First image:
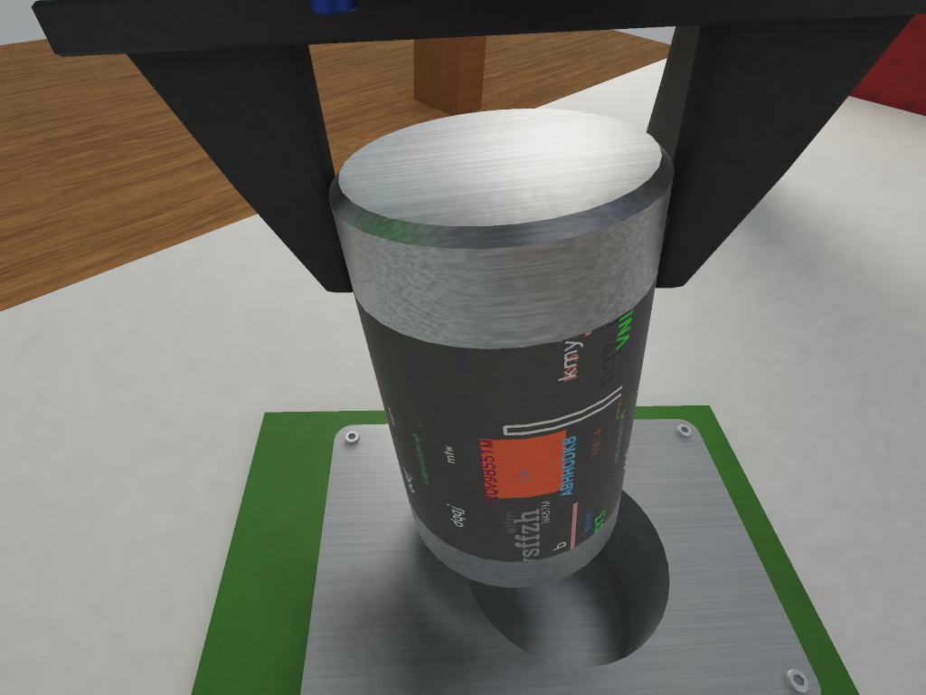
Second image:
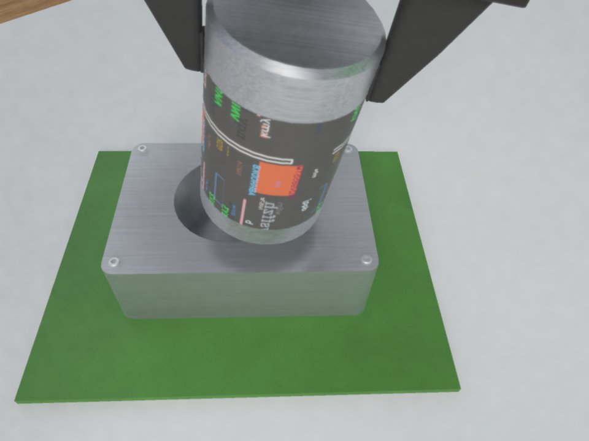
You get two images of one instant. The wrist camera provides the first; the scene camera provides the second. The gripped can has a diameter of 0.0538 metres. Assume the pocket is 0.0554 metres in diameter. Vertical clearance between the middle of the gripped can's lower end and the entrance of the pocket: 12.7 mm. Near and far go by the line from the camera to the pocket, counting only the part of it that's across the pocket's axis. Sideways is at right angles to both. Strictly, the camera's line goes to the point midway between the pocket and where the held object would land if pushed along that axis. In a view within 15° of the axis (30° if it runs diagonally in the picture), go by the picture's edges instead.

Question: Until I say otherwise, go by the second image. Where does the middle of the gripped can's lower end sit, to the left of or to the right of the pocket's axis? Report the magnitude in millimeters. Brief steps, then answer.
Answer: Lower end at (261, 195), pocket at (232, 196)
Gap along the axis ≈ 12.7 mm
Pushed straight in, it lands at (262, 213)
Its miss has a component of 28.4 px to the right
Scale that way ≈ 2.12 px/mm
Offset = 28.4 / 2.12 = 13.4 mm
Final answer: 13.4 mm right

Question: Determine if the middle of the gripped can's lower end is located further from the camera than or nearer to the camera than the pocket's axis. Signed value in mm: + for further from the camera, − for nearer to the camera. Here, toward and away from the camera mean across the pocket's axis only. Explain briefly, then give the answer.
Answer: The second image: lower end at (261, 195), pocket at (232, 196)
The first image: lower end at (512, 491), pocket at (564, 550)
Let g be the gap along the axis, d the offset away from the second image's camera, and s the offset to the right in the second image
s ≈ 13.4 mm
In the second image it looks -0.5 mm out along the axis: 0.68 g + 0.73 d - 0.03 s = -0.5
In the first image it looks 7.2 mm out along the axis: 0.47 g - 0.71 d - 0.53 s = 7.2
Solving: g = 12.6 mm, d = -11.8 mm
Final answer: -11.8

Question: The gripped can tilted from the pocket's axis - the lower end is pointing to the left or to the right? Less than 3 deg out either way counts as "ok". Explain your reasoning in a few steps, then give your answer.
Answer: Lower end at (261, 195)
50 mm back along its center line: (279, 111)
If it were straight, that would be at (259, 101)
The difference has a component of 18.6 px to the right
At about 2.77 px/mm, that's 18.6 / 2.77 = 6.7 mm
Its tail end leans asin(6.7 / 50) = 8° that way, so its lower end points to the left
Final answer: Left

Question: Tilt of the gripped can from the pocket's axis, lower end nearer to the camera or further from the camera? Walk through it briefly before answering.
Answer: Lower end at (261, 195)
50 mm back along its center line: (279, 111)
If it were straight, that would be at (259, 101)
The difference has a component of 9.2 px nearer to the camera
At about 1.71 px/mm, that's 9.2 / 1.71 = 5.4 mm
Its tail end leans asin(5.4 / 50) = 6° that way, so its lower end points further from the camera
Final answer: Further

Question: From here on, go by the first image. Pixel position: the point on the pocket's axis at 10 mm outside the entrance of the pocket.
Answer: (571, 533)

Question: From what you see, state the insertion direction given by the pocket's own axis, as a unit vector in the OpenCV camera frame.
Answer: [-0.06, 0.72, 0.70]

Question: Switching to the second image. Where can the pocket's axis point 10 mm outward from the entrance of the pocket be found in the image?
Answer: (231, 181)

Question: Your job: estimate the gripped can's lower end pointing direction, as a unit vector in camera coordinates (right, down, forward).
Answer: [-0.18, 0.55, 0.81]

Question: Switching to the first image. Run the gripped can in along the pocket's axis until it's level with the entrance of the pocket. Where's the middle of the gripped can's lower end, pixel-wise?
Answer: (507, 515)

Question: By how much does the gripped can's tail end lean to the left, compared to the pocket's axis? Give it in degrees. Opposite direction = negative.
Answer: 10

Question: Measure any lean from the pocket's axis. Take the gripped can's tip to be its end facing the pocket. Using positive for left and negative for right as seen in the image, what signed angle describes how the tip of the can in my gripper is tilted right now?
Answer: -10°
